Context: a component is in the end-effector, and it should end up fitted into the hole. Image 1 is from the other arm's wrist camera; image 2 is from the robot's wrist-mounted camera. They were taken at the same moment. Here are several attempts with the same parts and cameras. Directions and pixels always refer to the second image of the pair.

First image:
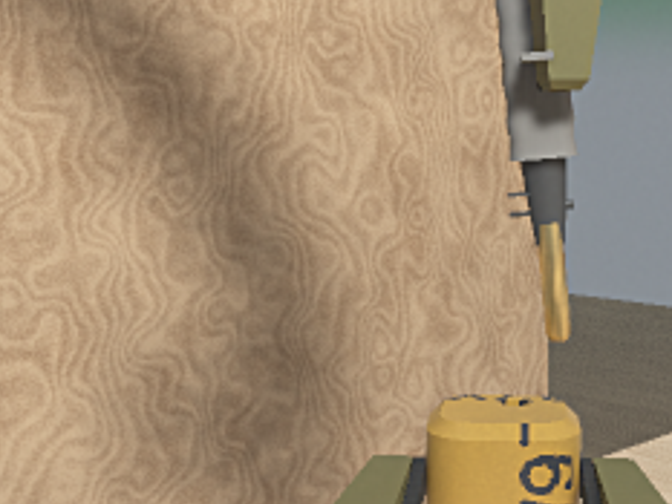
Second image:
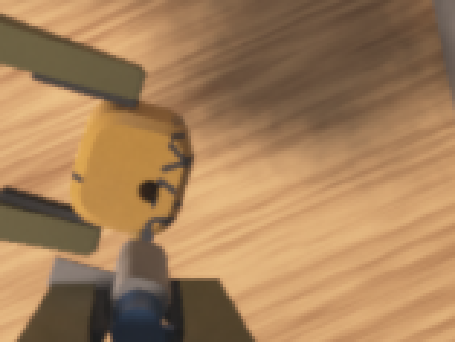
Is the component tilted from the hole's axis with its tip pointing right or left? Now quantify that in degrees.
0°

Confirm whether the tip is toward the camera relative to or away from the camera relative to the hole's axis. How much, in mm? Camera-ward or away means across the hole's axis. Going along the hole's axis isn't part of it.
Away, 6 mm

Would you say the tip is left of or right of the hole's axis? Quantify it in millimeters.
Left, 2 mm
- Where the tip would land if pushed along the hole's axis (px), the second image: (139,223)
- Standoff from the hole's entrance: 9 mm

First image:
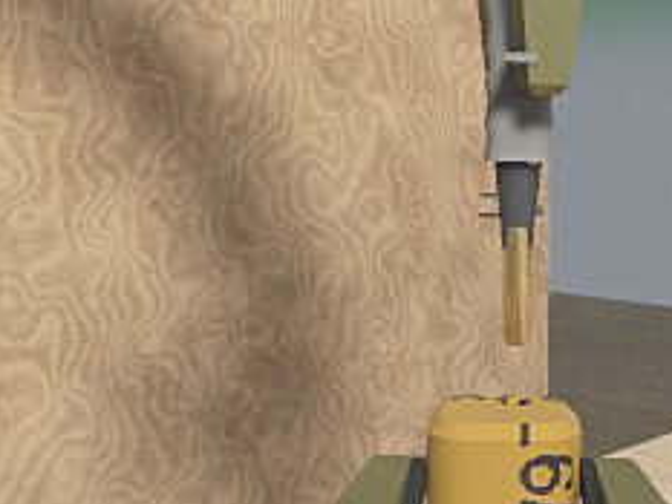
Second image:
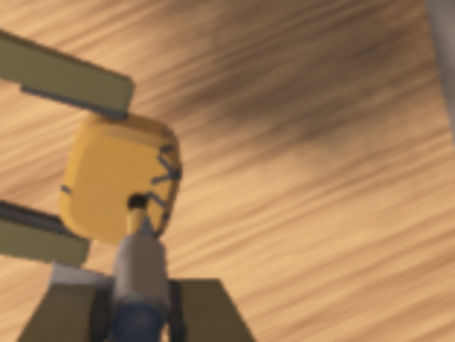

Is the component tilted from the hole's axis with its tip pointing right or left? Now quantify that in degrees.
0°

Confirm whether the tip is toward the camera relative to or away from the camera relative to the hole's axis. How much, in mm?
0 mm

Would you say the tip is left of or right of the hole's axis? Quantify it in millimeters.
0 mm
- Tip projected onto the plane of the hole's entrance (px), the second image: (138,203)
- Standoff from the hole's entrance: 8 mm

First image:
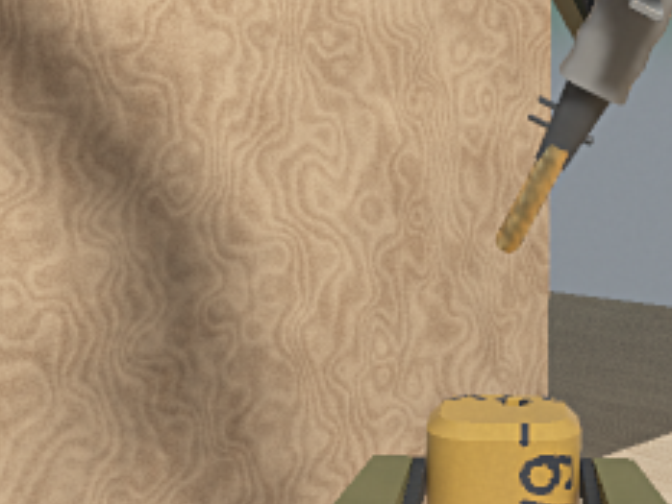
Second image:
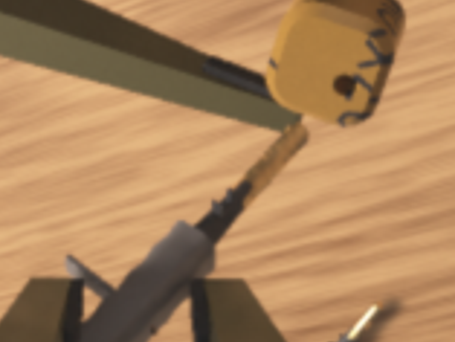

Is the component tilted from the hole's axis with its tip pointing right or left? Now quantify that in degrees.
Right, 15°

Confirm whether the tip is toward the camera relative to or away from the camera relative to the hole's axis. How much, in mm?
Toward, 1 mm

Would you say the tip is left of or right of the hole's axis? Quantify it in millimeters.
Left, 3 mm
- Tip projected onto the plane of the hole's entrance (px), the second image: (330,70)
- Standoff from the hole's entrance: 22 mm

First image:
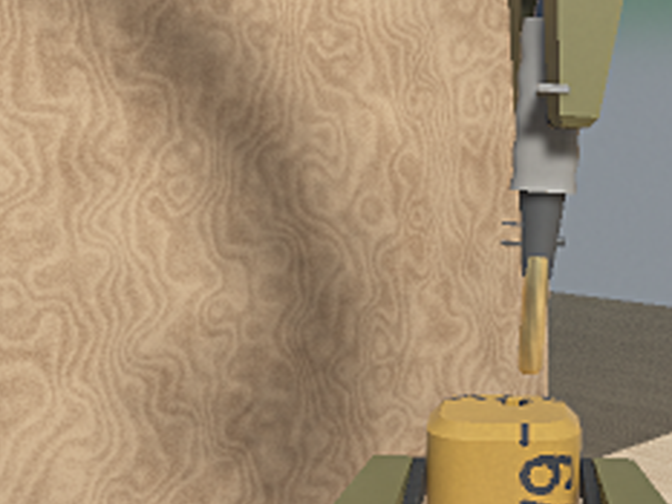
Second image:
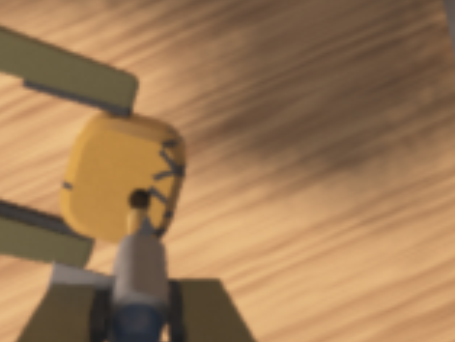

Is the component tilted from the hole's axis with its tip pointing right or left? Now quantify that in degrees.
Left, 2°

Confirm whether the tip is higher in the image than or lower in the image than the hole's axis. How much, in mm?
Lower, 2 mm

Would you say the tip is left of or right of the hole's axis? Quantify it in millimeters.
0 mm
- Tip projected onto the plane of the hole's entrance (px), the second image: (139,212)
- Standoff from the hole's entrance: 4 mm

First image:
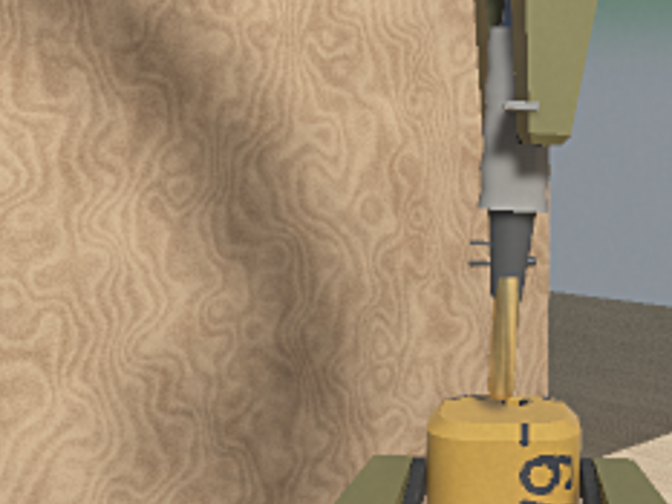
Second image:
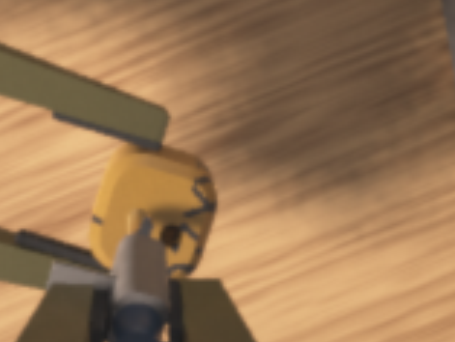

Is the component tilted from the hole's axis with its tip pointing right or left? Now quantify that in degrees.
0°

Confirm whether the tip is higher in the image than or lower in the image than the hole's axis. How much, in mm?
Higher, 4 mm

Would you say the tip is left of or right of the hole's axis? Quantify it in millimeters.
Left, 5 mm
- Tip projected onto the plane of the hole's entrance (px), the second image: (138,214)
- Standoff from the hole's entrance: 2 mm
